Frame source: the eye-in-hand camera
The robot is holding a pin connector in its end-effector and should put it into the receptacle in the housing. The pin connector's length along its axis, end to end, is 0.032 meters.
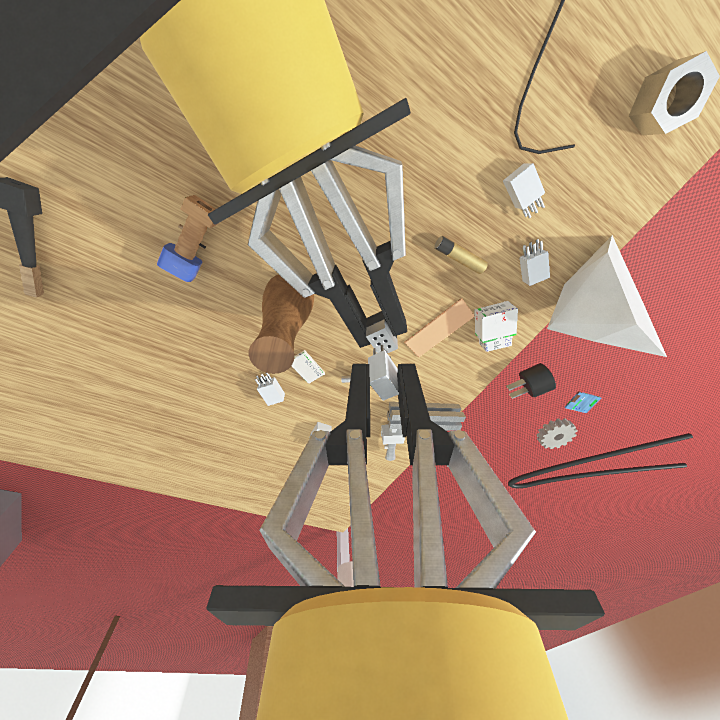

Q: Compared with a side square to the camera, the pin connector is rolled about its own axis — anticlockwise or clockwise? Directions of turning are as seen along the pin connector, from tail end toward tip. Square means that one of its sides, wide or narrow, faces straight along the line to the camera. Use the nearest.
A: Anticlockwise
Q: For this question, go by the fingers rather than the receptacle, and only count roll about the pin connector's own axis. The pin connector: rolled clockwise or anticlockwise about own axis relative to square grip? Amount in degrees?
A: 30 deg anticlockwise
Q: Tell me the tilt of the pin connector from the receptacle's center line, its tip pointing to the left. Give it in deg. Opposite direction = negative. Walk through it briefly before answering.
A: Tip at [382, 353]
30 mm back along its center line: [384, 386]
If it were straight, that would be at [382, 387]
The difference has a component of 1.9 px to the right
At about 1.82 px/mm, that's 1.9 / 1.82 = 1.0 mm
Its tail end leans asin(1.0 / 30) = 2° that way, so its tip points to the left
Answer: 2
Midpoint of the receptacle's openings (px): [382, 342]
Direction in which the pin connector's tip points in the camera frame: [0.01, -0.63, 0.78]
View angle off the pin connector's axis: 38 deg
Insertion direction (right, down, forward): [0.05, -0.64, 0.77]
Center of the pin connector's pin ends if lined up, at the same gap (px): [382, 353]
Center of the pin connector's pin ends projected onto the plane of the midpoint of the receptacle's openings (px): [382, 342]
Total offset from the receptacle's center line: 0.1 mm
